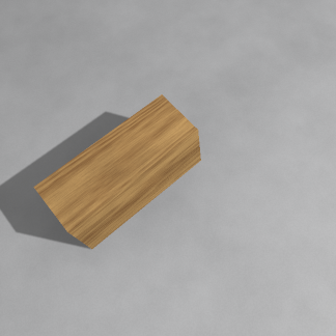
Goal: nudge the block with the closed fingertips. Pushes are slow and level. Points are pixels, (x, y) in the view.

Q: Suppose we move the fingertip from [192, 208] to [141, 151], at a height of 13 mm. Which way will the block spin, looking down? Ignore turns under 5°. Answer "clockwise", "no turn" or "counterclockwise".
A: counterclockwise
